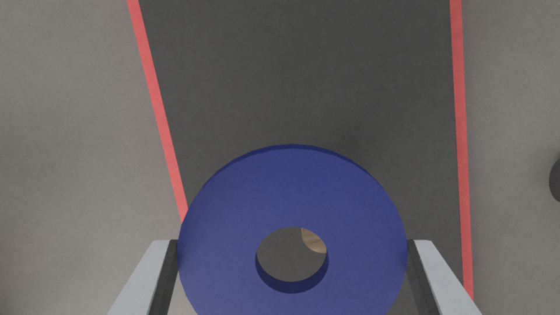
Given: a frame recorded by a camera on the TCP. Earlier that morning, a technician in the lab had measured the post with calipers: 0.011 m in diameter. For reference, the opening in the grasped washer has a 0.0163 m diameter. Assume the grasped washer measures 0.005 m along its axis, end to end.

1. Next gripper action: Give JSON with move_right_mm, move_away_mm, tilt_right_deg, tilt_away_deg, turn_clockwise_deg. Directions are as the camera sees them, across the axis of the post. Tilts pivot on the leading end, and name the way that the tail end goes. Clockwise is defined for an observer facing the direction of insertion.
{"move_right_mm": 8.0, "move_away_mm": -0.3, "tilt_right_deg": -2, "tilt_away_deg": 1, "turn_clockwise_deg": 0}
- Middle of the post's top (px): (323, 233)
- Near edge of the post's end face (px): (322, 212)
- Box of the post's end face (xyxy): [301, 212, 345, 252]
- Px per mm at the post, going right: 4.1
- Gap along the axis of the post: 7.1 mm
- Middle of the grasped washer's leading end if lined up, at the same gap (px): (325, 246)
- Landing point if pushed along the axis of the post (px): (291, 236)
